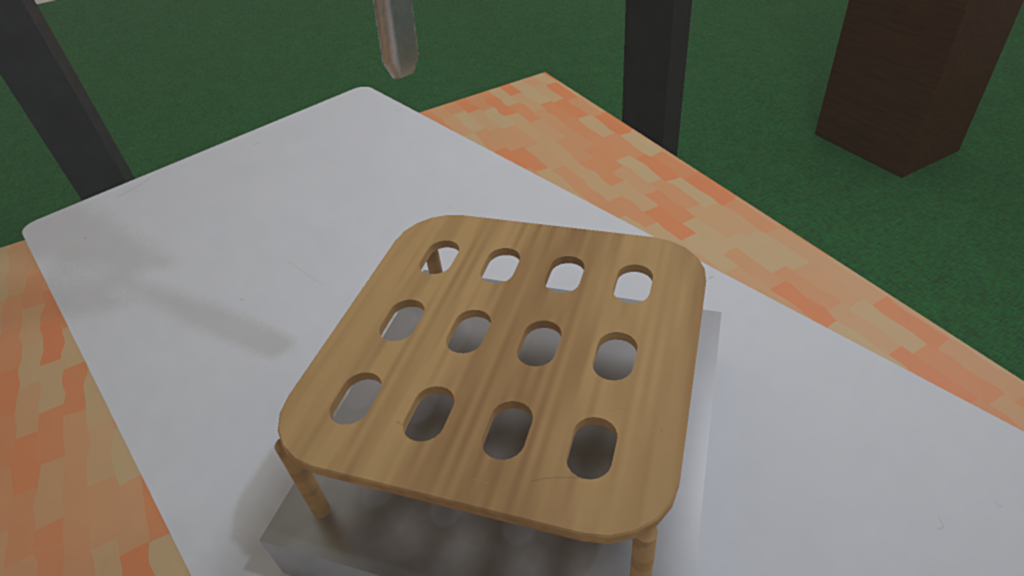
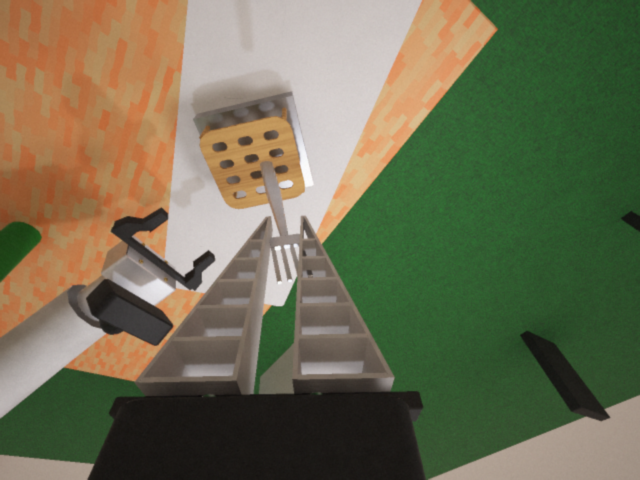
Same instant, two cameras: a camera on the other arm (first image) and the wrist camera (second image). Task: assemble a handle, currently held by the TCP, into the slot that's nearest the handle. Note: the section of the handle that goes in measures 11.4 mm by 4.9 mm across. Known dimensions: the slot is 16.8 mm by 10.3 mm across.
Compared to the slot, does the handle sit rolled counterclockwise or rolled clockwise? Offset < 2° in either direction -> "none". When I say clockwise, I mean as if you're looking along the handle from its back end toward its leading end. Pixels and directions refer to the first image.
clockwise
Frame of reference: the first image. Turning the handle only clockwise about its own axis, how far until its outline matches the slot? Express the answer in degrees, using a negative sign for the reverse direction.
-11
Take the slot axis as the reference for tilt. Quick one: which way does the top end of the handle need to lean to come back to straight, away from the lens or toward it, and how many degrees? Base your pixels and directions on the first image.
Toward the lens, 9°
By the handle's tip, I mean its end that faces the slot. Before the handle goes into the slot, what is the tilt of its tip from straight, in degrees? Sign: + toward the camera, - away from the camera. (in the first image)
+9°
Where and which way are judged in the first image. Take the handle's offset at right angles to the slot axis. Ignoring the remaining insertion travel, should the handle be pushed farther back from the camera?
Yes.
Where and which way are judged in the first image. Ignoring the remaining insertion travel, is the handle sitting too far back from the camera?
No.
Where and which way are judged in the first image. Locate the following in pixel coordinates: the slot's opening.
[439, 256]
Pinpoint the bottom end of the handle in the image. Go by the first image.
[403, 74]
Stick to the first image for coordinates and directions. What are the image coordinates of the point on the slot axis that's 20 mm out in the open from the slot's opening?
[428, 204]
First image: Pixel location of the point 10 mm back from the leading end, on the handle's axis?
[397, 32]
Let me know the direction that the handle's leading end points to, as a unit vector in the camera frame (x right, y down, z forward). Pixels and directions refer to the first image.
[0.05, 0.84, 0.54]
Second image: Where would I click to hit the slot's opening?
[271, 135]
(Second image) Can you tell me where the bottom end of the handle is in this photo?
[265, 162]
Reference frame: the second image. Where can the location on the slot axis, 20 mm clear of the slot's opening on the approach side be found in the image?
[270, 142]
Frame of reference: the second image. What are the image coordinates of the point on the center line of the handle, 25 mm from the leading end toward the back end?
[268, 173]
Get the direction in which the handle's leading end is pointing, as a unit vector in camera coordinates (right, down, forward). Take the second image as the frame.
[-0.22, -0.57, 0.79]
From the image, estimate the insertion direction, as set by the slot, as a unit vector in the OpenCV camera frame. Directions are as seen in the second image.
[-0.06, -0.62, 0.79]
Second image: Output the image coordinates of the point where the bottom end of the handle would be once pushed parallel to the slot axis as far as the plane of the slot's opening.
[269, 137]
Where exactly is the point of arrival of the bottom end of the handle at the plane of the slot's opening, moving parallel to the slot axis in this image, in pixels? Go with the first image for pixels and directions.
[442, 262]
